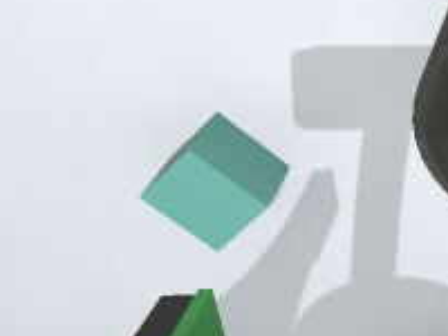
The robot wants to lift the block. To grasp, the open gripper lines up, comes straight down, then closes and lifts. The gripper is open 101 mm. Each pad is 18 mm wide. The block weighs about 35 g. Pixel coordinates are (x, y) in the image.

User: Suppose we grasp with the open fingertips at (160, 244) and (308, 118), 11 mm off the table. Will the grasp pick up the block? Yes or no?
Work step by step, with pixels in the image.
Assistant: Way in: clear.
The fingers overlap it by 18 mm from their tips.
Width at the pads: 34 mm
Once gripped, the pads press on it head-on.
Weight: about 35 g
Center of mass: (217, 181), 6 mm horizontally from the middle of where it's gripped
The pads can hold that.
Answer: Yes
